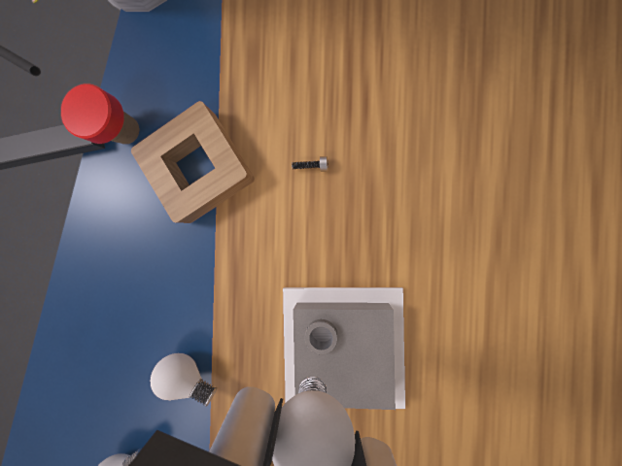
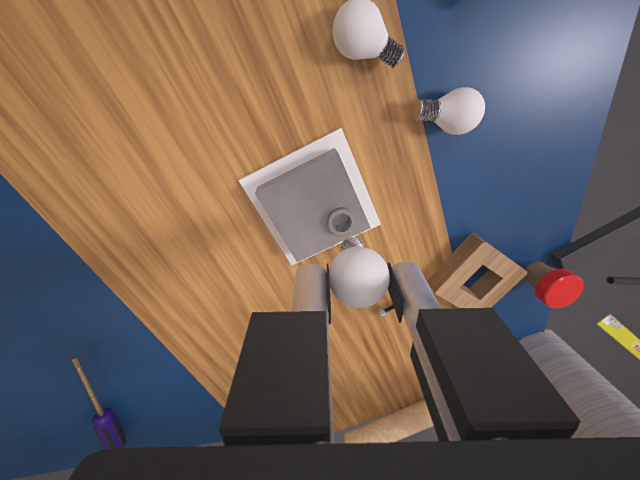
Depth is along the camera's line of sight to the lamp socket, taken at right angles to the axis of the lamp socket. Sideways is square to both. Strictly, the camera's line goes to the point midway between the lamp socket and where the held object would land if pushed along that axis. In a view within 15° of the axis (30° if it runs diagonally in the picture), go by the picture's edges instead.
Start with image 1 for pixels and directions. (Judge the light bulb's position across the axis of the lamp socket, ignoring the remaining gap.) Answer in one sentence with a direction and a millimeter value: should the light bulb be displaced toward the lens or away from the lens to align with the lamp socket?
It should be displaced 5 mm toward the lens.

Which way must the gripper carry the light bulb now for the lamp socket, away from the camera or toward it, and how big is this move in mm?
Toward the camera, 5 mm.

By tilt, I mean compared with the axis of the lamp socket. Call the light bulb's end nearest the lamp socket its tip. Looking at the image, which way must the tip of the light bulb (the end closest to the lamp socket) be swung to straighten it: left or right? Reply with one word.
right
